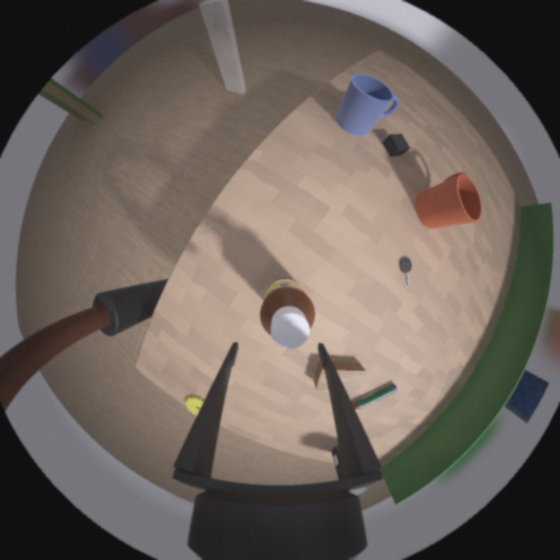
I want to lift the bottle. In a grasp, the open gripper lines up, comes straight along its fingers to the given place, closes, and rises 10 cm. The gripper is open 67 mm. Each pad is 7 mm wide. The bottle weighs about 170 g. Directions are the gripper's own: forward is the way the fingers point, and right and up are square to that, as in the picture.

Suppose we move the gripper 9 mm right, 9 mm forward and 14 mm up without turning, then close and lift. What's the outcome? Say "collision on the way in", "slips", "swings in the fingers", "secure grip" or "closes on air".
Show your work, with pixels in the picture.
Open fingertips: (249, 325) and (327, 325)
Their height above the table: 113 mm
Way in: clear.
The fingers overlap it by 25 mm from their tips.
Width at the pads: 27 mm
Once gripped, the pads press on it about 10° from head-on.
Weight: about 170 g
Center of mass: (286, 306)
The pads can hold that.
Answer: secure grip
